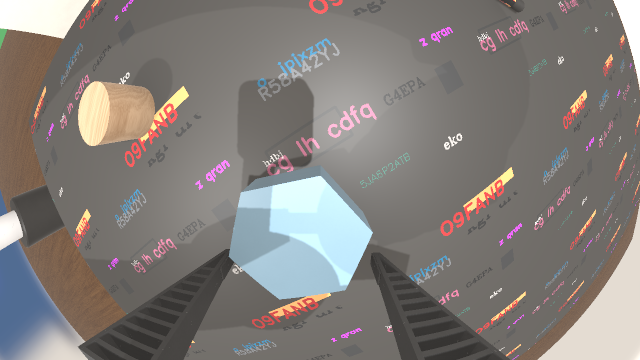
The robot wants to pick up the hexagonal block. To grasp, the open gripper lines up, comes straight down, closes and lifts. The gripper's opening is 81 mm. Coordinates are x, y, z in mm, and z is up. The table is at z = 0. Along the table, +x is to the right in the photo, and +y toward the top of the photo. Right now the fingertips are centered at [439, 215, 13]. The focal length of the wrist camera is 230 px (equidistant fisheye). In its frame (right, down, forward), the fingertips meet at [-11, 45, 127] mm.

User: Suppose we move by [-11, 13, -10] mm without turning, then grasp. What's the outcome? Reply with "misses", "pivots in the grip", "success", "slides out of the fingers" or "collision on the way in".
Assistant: collision on the way in
